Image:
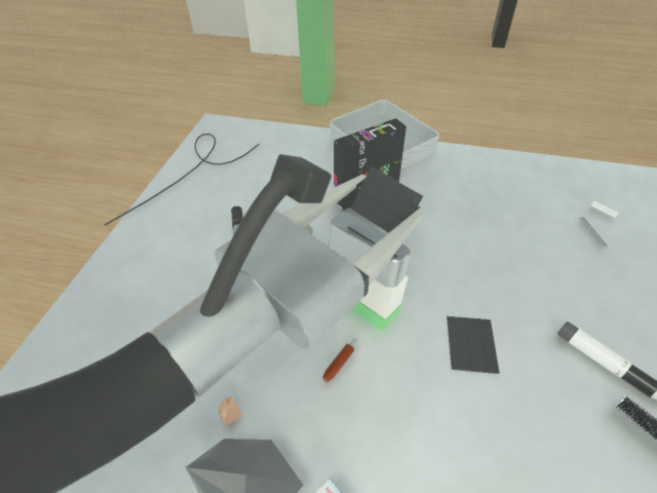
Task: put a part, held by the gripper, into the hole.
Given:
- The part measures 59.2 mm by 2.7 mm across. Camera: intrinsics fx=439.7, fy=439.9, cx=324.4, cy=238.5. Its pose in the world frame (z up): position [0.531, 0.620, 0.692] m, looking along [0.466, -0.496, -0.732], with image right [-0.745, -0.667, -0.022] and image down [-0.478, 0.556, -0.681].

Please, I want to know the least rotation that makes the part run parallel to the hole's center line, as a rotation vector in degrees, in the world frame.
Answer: [-31, 2, 0]

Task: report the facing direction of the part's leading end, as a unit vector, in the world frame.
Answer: [0.03, 0.61, -0.79]

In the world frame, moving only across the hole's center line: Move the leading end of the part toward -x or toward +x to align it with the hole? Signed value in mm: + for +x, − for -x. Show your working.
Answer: Move to the right ≈ 0.1 mm, along [-0.86, -0.50, -0.06]
Move further from the camera ≈ -11.5 mm, along [0.51, -0.85, -0.11]
x: 0.1 × -0.86 + -11.5 × 0.51 = -6.0 mm
Answer: -6.0

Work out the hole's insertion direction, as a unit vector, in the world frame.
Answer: [0.00, 0.13, -0.99]

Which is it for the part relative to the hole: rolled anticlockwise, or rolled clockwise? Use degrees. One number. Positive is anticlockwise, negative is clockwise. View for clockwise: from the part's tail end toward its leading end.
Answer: -2

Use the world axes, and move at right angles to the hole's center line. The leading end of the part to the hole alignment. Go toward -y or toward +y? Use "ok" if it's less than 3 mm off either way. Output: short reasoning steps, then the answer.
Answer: Move to the right ≈ 0.1 mm, along [-0.86, -0.50, -0.06]
Move further from the camera ≈ -11.5 mm, along [0.51, -0.85, -0.11]
y: 0.1 × -0.5 + -11.5 × -0.85 = 9.7 mm
Answer: +y

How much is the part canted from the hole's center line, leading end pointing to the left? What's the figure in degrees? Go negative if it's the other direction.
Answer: 17

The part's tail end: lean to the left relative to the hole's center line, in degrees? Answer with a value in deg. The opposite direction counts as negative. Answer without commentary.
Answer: -17

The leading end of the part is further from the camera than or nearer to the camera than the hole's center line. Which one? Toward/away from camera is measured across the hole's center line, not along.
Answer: Further

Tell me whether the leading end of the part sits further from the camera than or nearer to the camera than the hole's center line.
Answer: Further

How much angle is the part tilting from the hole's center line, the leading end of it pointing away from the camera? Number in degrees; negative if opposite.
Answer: -26

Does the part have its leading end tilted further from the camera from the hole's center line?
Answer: No
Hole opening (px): (371, 241)
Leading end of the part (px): (374, 223)
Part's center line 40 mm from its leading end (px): (394, 185)
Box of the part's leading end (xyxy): [350, 208, 399, 239]
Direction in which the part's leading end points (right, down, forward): [-0.42, 0.86, 0.29]
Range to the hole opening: 41.4 cm
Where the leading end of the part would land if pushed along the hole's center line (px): (372, 233)
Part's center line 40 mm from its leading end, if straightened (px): (380, 188)
